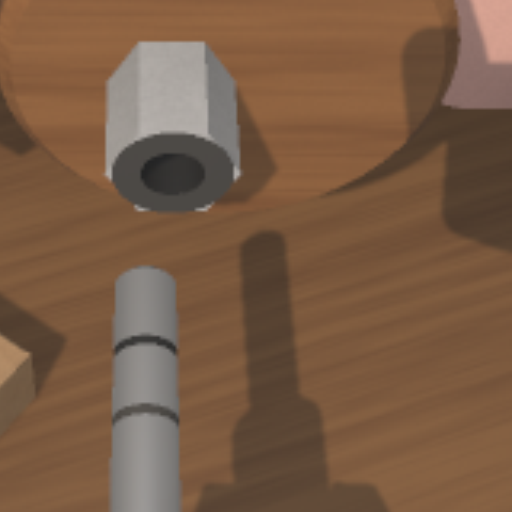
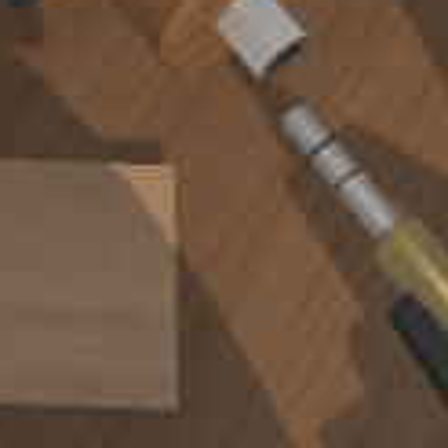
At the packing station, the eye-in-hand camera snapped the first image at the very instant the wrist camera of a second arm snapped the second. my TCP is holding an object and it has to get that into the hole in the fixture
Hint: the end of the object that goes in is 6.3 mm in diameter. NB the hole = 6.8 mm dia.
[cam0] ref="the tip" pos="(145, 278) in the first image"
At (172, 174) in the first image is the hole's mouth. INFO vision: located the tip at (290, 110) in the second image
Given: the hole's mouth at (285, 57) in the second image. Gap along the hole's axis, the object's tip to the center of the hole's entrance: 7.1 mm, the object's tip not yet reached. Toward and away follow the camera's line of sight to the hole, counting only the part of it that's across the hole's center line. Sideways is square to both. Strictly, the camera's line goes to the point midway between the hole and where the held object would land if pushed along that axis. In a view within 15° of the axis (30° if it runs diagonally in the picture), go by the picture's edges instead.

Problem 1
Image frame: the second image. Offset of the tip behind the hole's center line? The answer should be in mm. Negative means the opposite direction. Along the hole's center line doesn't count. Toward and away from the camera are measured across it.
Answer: 6.6
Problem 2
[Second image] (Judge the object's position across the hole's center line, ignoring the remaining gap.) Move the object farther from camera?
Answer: No
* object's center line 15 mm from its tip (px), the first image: (145, 407)
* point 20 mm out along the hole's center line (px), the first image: (175, 339)
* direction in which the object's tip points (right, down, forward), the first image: [-0.01, -0.68, 0.73]
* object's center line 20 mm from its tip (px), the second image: (358, 192)
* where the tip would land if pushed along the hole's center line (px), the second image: (267, 83)
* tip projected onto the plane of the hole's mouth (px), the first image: (145, 224)
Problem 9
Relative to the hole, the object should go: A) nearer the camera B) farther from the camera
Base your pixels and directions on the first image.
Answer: A
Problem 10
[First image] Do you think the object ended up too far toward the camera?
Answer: No
